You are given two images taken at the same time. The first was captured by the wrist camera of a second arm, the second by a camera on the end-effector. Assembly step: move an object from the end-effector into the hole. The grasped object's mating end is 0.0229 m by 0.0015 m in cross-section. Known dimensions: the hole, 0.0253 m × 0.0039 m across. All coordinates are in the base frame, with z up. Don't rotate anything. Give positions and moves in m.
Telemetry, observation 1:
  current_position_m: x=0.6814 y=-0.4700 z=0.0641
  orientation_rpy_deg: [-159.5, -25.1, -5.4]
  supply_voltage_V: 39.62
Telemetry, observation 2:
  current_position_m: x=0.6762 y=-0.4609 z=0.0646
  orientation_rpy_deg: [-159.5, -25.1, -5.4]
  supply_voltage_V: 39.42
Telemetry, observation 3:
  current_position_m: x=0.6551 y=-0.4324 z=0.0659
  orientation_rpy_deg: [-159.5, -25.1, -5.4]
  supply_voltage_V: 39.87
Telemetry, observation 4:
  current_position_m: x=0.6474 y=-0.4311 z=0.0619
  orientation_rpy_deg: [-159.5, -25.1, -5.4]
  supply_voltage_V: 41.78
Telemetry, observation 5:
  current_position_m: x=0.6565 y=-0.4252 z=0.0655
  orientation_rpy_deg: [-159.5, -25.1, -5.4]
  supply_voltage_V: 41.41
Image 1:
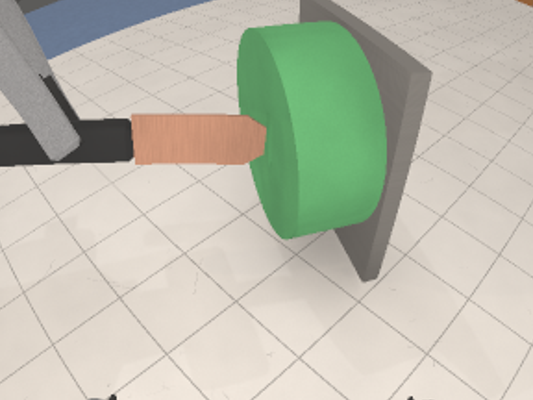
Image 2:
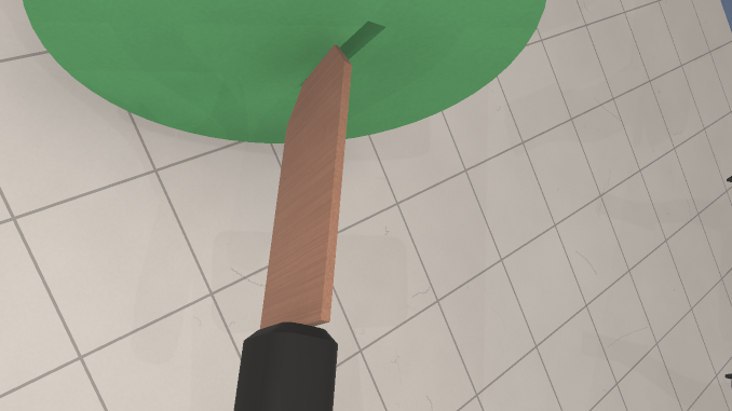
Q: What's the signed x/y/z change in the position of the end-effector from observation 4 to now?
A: x=0.0091 y=0.0059 z=0.0036
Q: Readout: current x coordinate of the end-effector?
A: 0.6565 m
